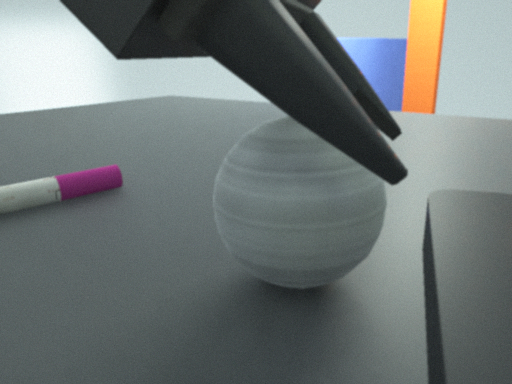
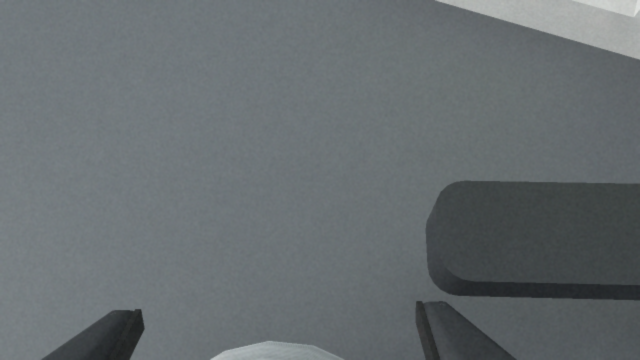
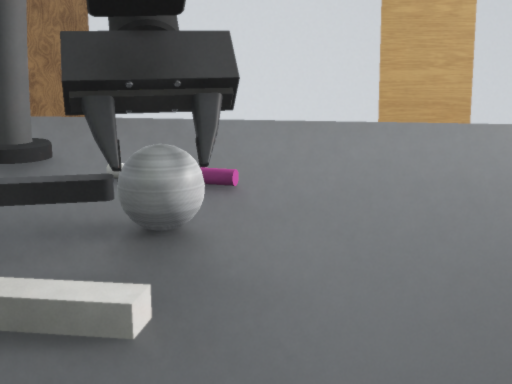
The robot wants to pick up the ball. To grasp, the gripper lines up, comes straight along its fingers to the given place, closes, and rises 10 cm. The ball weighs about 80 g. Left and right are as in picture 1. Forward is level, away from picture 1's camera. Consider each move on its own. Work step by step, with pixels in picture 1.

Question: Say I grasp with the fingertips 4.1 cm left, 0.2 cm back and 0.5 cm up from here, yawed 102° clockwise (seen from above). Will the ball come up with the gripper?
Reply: Open fingertips: (208, 138) and (356, 150)
Their height above the table: 5.7 cm
Way in: clear.
The fingers overlap it by 1.0 cm from their tips.
They meet a corner or a slope.
That's too steep for friction to hold.
Answer: No.

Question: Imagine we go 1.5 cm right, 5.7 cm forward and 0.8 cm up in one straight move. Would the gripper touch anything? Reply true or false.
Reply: Path of the gripper's tip: (399, 153) to (389, 104)
Height above the table: 5.2 cm to 6.0 cm
Nothing is in the way.
Answer: false

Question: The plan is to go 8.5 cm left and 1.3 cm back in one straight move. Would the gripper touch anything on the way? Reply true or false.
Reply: Path of the gripper's tip: (399, 153) to (129, 173)
Height above the table: 5.2 cm to 5.2 cm
After 1.6 cm, a finger hits the ball at (352, 142).
Answer: true

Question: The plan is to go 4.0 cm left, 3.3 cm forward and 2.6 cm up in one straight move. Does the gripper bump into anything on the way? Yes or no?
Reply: Path of the gripper's tip: (399, 153) to (272, 70)
Height above the table: 5.2 cm to 7.8 cm
Nothing is in the way.
Answer: No
